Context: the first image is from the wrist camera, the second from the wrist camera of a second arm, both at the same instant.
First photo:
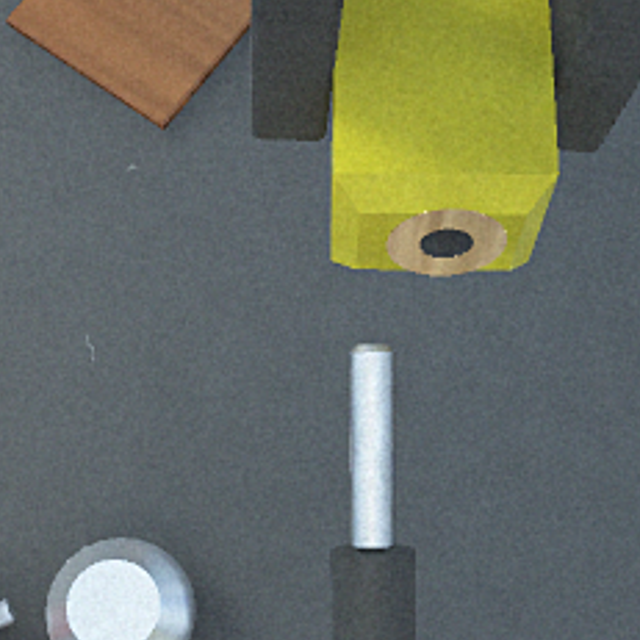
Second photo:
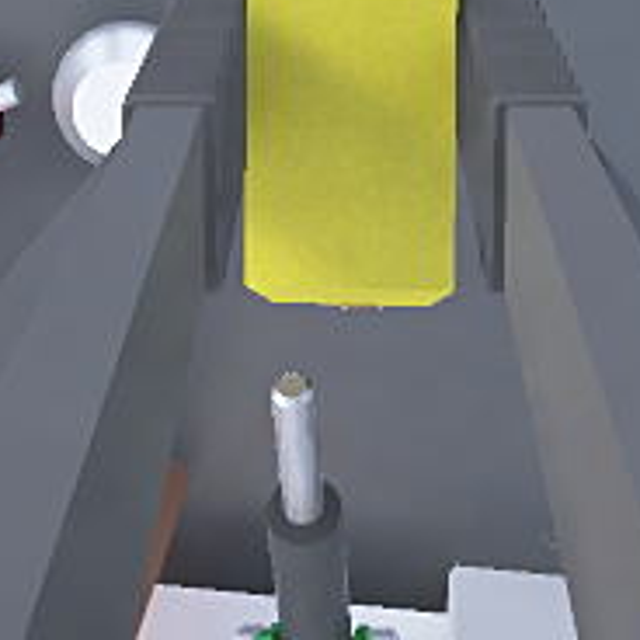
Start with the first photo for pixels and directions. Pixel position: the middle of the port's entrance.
(446, 243)
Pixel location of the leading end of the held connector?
(371, 345)
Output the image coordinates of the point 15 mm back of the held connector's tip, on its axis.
(372, 517)
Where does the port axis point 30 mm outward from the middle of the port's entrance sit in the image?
(454, 571)
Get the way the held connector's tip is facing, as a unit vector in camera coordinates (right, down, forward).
[-0.02, -0.98, -0.18]
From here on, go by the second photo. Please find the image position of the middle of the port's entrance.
(361, 286)
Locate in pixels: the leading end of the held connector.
(291, 385)
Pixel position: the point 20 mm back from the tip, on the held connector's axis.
(305, 522)
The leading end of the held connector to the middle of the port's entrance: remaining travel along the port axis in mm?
9.8 mm
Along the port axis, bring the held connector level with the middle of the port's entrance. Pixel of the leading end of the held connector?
(292, 283)
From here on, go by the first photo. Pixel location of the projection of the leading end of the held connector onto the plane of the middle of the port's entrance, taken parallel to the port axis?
(371, 245)
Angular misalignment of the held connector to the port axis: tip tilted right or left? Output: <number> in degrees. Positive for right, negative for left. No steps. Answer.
1
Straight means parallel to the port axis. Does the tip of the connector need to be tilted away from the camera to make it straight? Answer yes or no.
yes
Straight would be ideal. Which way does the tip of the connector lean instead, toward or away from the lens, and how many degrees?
Toward the lens, 27°
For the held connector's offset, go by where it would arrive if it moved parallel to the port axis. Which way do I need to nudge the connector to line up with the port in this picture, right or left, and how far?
Right, 6.6 mm
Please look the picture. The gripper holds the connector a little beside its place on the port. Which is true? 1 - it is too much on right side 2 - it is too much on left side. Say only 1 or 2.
2
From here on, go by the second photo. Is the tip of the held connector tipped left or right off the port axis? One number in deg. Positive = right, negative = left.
-4
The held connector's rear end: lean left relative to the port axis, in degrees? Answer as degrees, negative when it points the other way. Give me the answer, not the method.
-4
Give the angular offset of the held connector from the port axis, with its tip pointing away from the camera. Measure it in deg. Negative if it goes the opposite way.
-27
